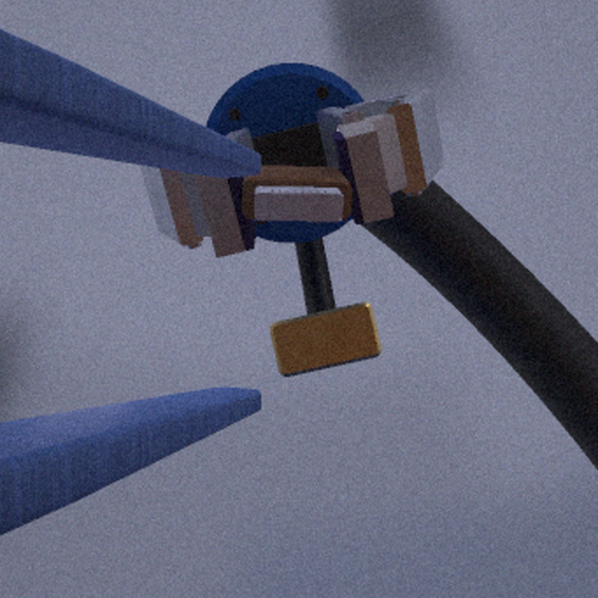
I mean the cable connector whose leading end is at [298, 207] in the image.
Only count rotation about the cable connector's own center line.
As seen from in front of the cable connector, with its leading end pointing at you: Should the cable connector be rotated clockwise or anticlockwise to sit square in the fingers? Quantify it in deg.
15° anticlockwise
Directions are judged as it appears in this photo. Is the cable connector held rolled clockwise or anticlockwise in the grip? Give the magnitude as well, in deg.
15° clockwise
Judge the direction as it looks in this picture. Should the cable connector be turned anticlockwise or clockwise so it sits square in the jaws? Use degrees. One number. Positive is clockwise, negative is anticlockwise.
-15
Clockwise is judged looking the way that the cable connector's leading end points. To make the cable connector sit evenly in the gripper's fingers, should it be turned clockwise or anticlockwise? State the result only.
Clockwise
